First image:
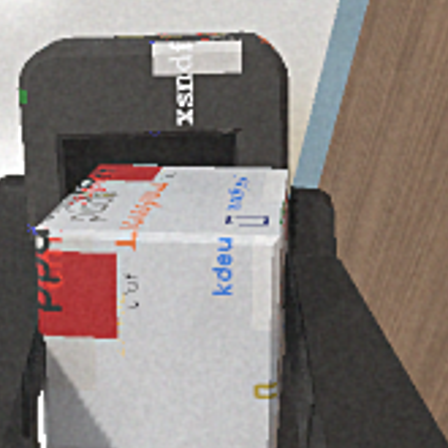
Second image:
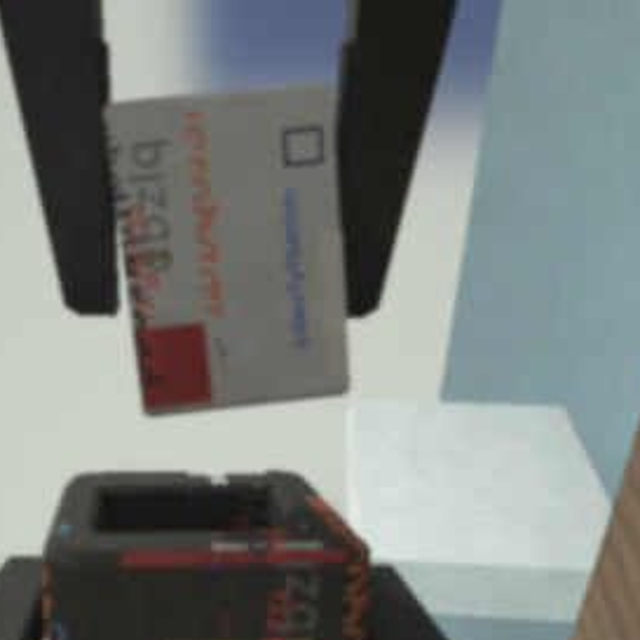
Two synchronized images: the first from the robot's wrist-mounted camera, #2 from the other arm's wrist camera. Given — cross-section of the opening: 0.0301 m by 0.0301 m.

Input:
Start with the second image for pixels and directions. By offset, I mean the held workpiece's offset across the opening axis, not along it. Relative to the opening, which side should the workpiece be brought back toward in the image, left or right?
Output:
Left

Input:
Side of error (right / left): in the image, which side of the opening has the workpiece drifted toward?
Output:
Right

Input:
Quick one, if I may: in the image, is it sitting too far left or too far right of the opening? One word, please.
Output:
right

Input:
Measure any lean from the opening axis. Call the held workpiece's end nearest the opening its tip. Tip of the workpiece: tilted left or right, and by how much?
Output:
Right by 7°
